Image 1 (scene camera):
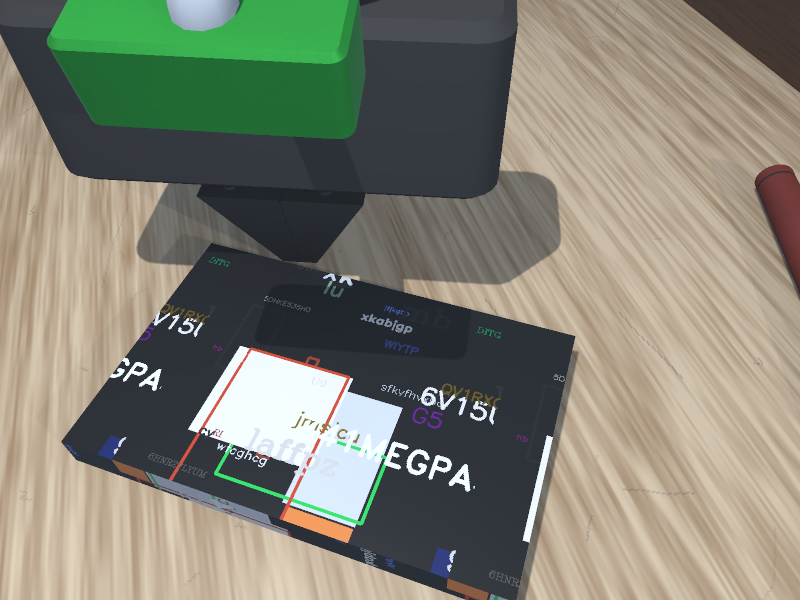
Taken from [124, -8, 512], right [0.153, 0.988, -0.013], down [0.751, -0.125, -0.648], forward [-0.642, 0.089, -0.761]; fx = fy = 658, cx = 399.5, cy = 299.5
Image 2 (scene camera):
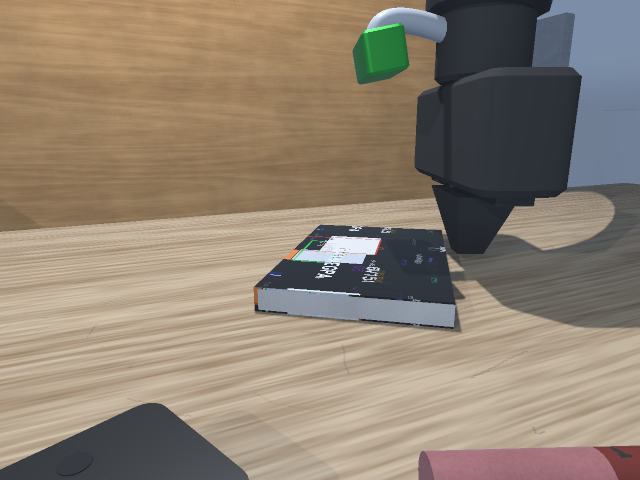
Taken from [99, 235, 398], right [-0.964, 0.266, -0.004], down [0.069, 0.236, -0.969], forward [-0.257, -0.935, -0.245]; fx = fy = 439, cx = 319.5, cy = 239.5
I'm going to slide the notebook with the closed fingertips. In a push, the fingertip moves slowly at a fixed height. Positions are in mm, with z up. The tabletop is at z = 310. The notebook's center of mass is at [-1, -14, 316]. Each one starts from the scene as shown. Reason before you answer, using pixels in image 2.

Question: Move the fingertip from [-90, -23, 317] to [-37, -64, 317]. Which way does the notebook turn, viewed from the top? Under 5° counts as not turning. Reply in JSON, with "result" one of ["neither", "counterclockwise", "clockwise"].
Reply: Center of mass: [367, 261]
Path: [481, 247] to [387, 239]
Looking along the push, its line passes 62 mm right of the center of mass.
Pushing on the right turns it counterclockwise.
Answer: {"result": "counterclockwise"}

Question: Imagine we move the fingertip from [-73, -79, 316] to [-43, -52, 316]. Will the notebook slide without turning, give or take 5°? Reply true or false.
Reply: Center of mass: [367, 261]
Path: [421, 232] to [402, 243]
Looking along the push, its line passes 1 mm left of the center of mass.
That leaves almost no lever to turn it.
Answer: true

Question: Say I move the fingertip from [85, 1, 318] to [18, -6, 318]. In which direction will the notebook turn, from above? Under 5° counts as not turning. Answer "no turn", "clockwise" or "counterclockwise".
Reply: Center of mass: [367, 261]
Path: [231, 280] to [344, 266]
Looking along the push, its line passes 6 mm right of the center of mass.
Pushing on the right turns it counterclockwise.
Answer: counterclockwise
